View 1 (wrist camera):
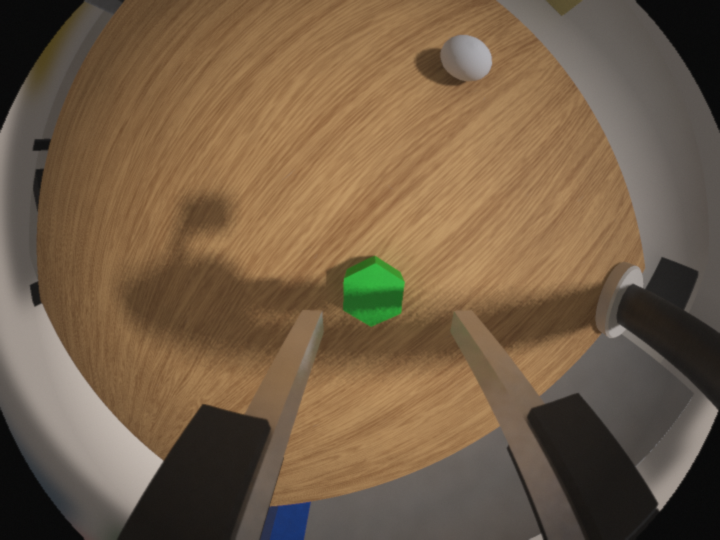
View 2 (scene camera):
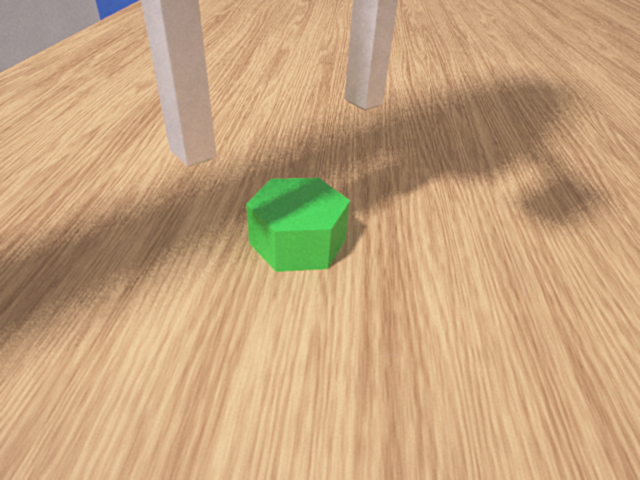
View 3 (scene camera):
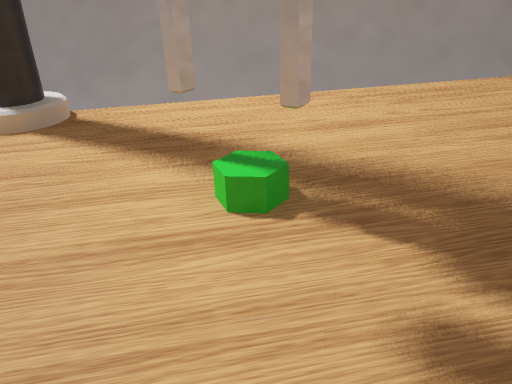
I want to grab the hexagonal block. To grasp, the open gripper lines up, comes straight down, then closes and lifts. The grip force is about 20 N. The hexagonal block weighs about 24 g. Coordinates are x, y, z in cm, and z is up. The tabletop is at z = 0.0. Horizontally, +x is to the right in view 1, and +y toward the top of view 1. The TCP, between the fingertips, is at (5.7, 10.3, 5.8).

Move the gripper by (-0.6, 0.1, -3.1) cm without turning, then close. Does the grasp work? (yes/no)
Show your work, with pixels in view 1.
Open fingertips: (323, 294) and (427, 295)
Their height above the table: 2.6 cm
Way in: clear.
Between the pads: nothing. They close 0.5 cm short of it.
Answer: no

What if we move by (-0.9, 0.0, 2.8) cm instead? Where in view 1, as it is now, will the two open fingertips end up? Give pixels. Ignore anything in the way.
(289, 352) and (451, 353)

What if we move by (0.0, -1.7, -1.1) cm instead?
(328, 337) and (441, 337)

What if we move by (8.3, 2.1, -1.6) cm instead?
(477, 271) and (557, 272)

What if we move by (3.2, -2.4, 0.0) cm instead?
(385, 360) and (493, 354)

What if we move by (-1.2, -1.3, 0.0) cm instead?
(302, 340) and (425, 342)

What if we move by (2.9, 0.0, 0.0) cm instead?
(382, 321) and (499, 317)

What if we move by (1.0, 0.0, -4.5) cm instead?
(350, 288) and (444, 288)
